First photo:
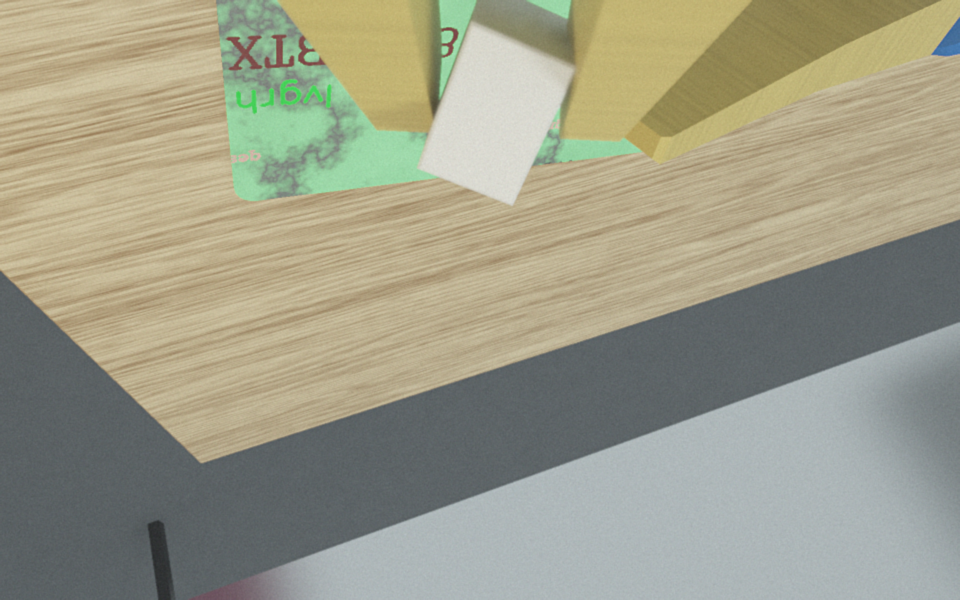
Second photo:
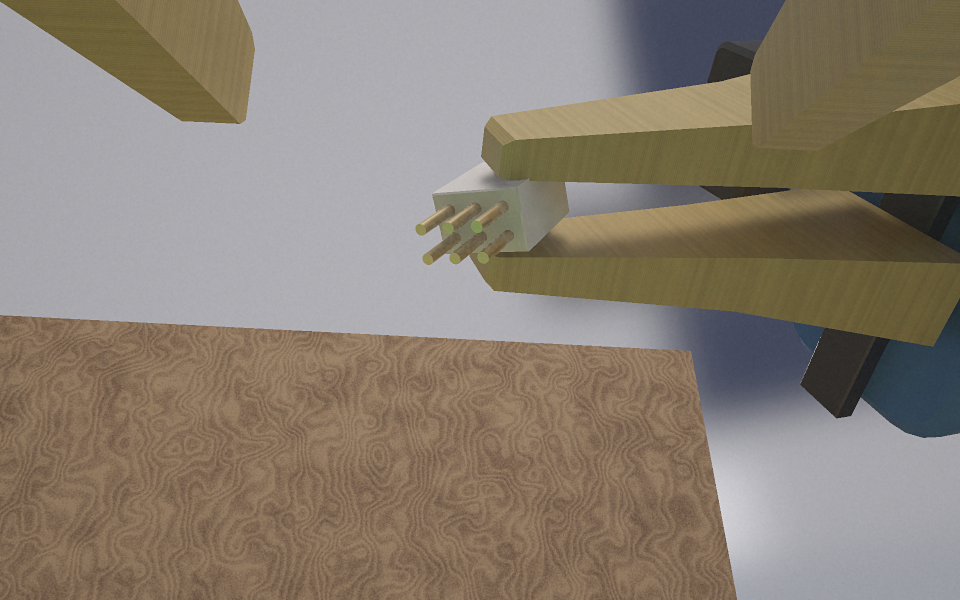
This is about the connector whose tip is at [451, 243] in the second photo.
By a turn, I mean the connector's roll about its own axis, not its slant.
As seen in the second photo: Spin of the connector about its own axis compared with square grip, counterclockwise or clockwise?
Counterclockwise
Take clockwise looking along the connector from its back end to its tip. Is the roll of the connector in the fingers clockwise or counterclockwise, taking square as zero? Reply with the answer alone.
Clockwise
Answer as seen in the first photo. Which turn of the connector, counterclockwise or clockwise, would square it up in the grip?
Counterclockwise
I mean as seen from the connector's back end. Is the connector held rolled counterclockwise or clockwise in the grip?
Clockwise
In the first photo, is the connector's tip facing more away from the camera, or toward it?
Away
